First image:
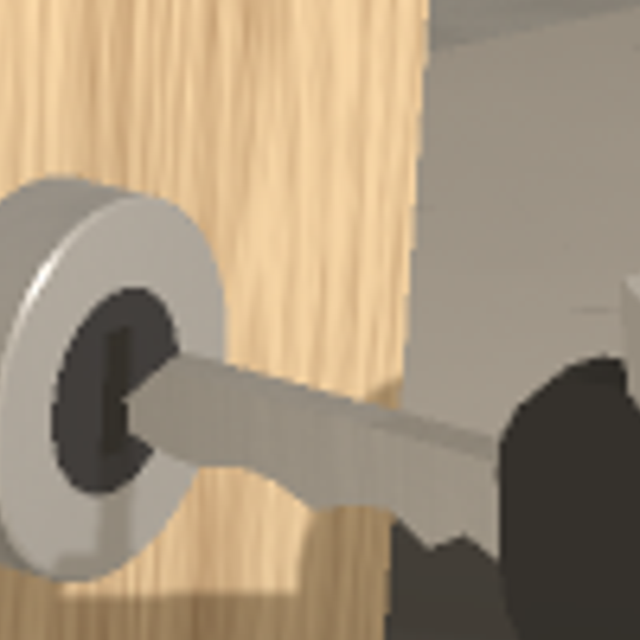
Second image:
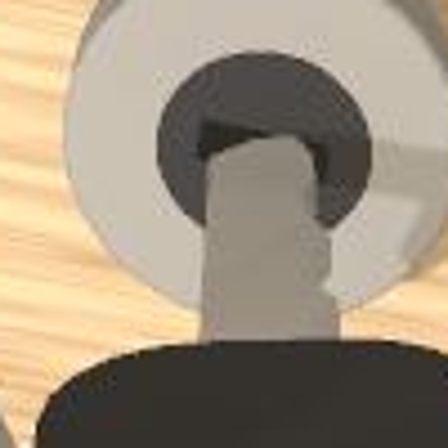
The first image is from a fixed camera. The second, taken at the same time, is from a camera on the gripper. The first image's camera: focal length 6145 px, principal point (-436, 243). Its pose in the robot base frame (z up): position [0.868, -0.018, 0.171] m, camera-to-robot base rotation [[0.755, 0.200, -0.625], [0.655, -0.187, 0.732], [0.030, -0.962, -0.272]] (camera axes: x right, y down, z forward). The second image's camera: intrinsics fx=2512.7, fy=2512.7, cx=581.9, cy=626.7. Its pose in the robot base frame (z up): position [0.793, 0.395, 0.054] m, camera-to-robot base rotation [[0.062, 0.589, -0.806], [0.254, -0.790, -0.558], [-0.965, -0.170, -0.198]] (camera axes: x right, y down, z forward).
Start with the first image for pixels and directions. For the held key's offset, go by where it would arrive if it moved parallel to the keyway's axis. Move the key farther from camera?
No
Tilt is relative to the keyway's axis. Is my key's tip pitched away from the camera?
No.
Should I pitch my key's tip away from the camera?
Yes.
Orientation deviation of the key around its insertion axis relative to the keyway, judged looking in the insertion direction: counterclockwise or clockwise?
counterclockwise
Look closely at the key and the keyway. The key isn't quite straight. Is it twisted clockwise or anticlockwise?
anticlockwise
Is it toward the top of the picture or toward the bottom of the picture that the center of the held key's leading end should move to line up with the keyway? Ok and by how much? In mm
0.6 mm up
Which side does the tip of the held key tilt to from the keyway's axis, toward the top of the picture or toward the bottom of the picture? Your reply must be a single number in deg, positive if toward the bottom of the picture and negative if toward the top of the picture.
-1
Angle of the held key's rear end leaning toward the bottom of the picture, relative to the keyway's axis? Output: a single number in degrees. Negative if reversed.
1
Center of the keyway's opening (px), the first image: (115, 391)
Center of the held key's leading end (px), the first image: (138, 406)
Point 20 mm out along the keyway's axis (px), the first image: (355, 455)
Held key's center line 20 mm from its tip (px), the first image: (383, 475)
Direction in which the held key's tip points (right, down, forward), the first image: [-0.78, -0.22, 0.59]
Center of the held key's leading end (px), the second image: (277, 156)
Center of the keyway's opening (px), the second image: (264, 152)
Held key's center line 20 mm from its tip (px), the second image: (276, 289)
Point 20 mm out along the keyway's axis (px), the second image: (251, 291)
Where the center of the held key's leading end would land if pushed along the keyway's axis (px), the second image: (278, 146)
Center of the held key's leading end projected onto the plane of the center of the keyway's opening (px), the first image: (120, 401)
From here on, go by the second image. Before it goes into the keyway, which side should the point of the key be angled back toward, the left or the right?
It should be angled back toward the right.
